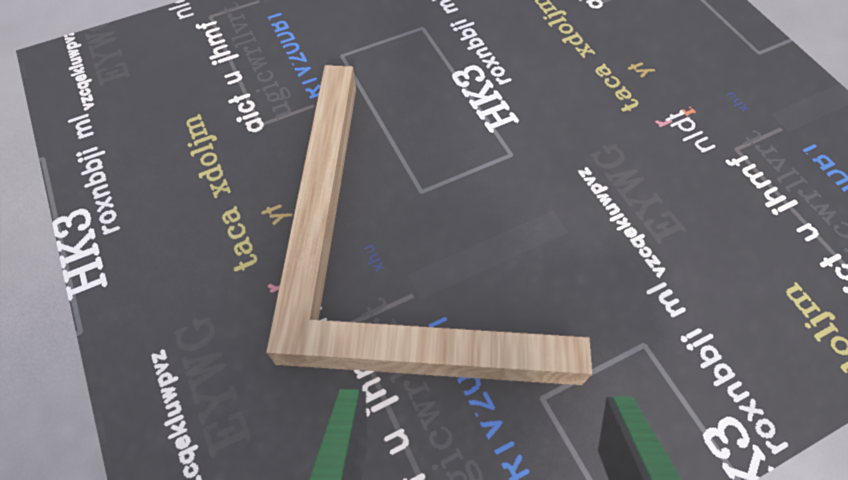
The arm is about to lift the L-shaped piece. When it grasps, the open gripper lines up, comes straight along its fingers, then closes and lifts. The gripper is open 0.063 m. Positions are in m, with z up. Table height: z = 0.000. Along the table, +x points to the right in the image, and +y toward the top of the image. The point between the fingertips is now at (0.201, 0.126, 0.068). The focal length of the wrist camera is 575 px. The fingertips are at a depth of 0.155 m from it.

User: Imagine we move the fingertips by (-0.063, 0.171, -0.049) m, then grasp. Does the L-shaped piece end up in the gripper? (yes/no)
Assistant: yes

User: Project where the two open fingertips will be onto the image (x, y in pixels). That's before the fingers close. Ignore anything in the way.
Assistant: (262, 77) and (392, 80)
